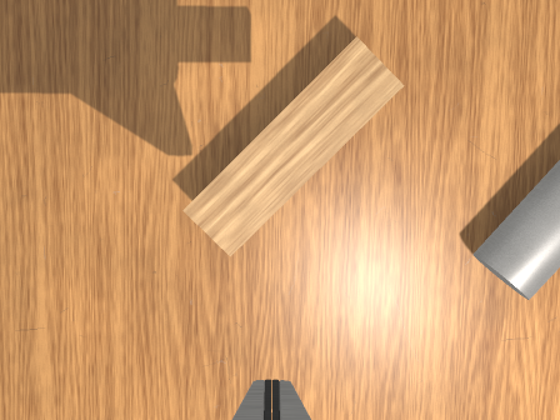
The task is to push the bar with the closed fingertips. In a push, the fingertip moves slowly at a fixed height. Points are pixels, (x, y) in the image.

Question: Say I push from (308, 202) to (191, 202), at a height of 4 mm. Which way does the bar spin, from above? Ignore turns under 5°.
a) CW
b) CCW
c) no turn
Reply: a
